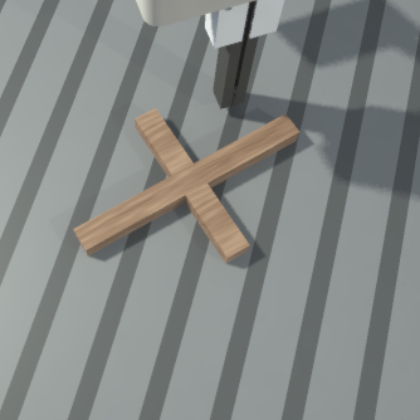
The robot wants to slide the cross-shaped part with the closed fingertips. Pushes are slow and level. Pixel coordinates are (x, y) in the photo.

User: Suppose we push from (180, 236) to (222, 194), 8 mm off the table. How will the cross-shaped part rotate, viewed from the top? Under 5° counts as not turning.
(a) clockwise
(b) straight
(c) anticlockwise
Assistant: c
